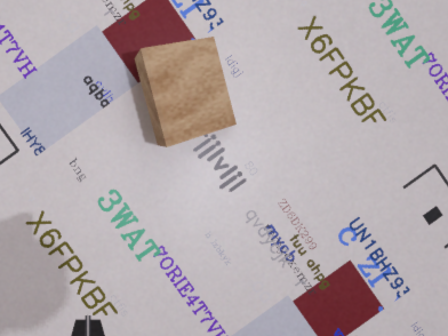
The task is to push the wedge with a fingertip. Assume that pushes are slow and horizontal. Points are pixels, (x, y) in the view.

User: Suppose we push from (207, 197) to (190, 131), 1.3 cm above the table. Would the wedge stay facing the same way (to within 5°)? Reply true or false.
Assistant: true
